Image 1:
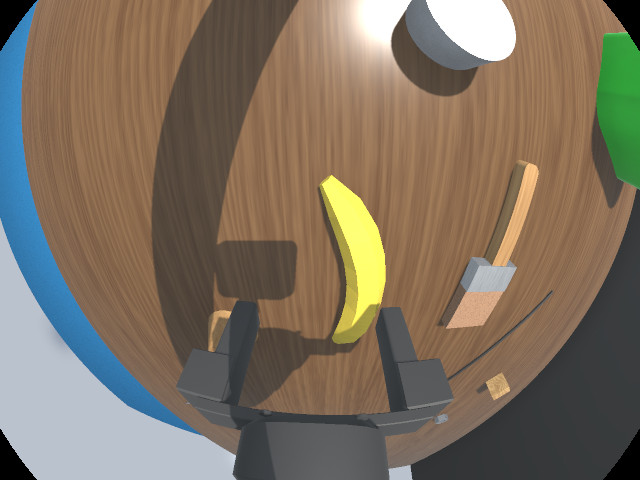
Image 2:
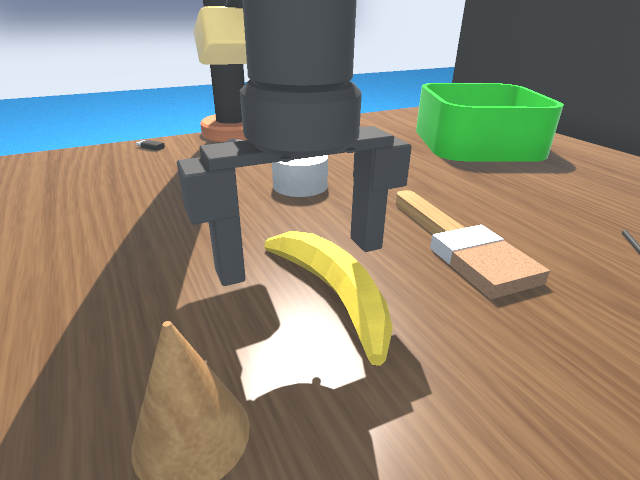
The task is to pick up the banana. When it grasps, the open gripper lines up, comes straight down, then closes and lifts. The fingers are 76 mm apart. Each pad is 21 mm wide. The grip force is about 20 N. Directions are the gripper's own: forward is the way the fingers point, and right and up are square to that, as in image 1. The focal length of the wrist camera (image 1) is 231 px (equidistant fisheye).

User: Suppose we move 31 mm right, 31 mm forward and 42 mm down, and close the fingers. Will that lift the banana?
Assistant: Yes
